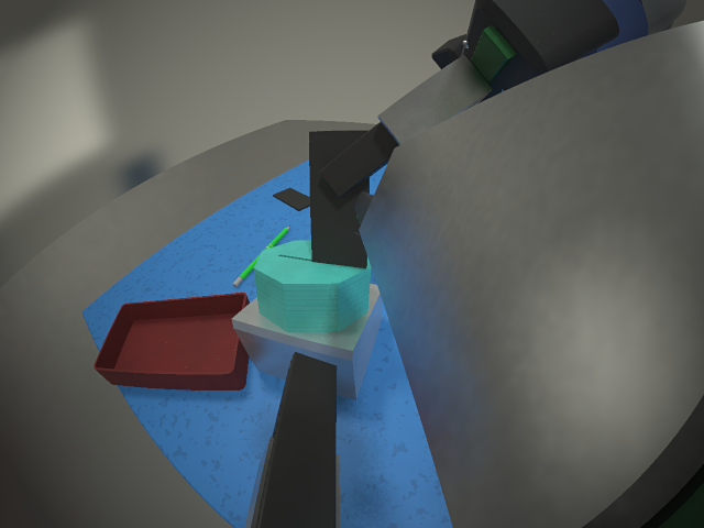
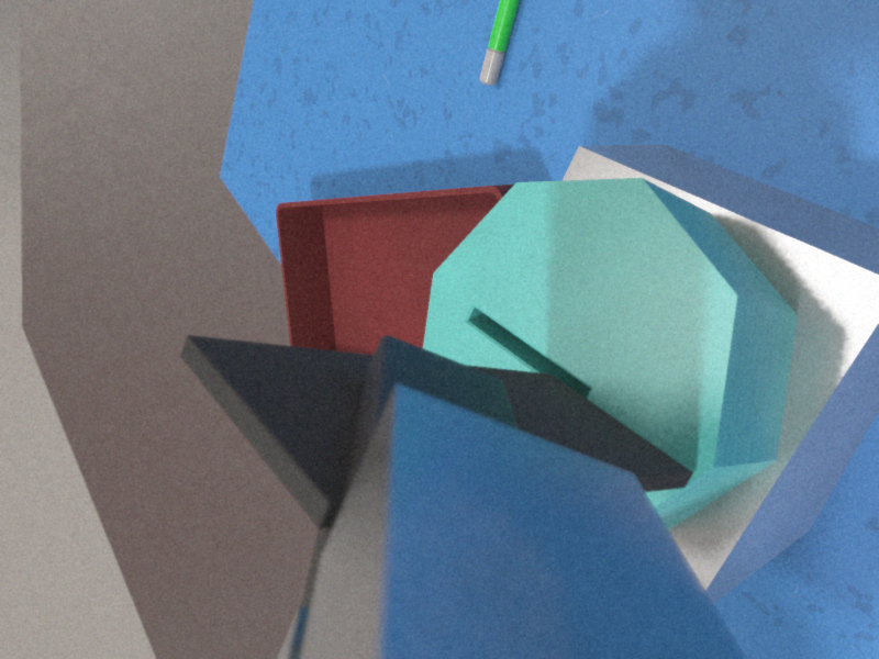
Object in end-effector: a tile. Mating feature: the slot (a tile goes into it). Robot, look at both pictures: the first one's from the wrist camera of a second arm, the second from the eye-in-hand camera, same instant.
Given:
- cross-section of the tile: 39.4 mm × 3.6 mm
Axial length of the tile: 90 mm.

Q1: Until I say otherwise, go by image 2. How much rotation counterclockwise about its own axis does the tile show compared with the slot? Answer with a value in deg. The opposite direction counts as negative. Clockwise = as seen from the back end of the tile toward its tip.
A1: 1
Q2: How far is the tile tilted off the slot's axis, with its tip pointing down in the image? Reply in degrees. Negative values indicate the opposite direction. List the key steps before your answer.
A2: Tip at (613, 426)
50 mm back along its center line: (457, 423)
If it were straight, that would be at (461, 429)
The difference has a component of 5.4 px up in the image
At about 6.11 px/mm, that's 5.4 / 6.11 = 0.9 mm
Its back end leans asin(0.9 / 50) = 1° that way, so its tip points down in the image
Answer: 1
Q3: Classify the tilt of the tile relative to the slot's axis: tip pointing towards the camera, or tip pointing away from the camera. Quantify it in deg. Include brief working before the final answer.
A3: Tip at (613, 426)
50 mm back along its center line: (457, 423)
If it were straight, that would be at (461, 429)
The difference has a component of 4.6 px away from the camera
At about 4.63 px/mm, that's 4.6 / 4.63 = 1.0 mm
Its back end leans asin(1.0 / 50) = 1° that way, so its tip points towards the camera
Answer: towards, 1°
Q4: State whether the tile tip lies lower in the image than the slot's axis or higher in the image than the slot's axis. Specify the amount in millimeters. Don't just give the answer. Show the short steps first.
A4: Tip at (613, 426), slot at (523, 352)
Gap along the axis ≈ 0.7 mm
Pushed straight in, it lands at (614, 426)
Its miss has a component of 69.0 px down in the image
Scale that way ≈ 4.41 px/mm
Offset = 69.0 / 4.41 = 15.6 mm
Answer: lower, 15.6 mm
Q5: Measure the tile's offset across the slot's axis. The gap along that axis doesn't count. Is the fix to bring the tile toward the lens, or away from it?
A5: Away from the lens, 24.9 mm.
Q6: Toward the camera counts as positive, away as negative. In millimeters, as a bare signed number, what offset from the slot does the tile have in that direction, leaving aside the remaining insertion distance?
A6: 24.9
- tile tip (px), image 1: (339, 264)
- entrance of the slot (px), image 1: (302, 258)
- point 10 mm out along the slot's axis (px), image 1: (301, 245)
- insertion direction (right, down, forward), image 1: [-0.04, 0.92, 0.40]
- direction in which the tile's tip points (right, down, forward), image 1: [-0.01, 0.92, 0.38]
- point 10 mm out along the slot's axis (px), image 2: (498, 349)
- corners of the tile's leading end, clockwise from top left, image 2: (551, 374), (694, 472), (685, 487), (544, 387)
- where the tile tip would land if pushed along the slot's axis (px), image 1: (339, 265)
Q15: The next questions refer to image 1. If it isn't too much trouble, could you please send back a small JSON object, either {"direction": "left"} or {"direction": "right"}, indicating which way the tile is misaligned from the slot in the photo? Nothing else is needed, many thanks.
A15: {"direction": "right"}
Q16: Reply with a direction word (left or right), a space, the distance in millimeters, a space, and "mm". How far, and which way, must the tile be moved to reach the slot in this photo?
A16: left 26.4 mm
